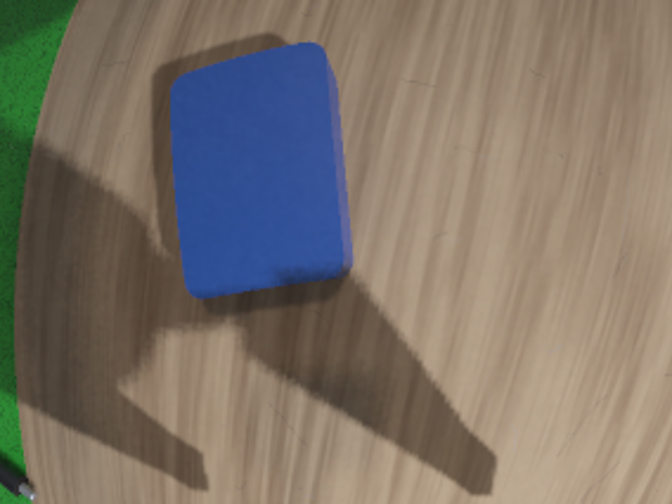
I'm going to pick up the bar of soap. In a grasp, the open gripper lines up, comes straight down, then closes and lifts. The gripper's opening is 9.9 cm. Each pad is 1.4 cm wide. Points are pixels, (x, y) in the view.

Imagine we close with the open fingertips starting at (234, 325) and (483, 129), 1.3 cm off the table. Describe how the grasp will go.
It slips out as the fingers close.
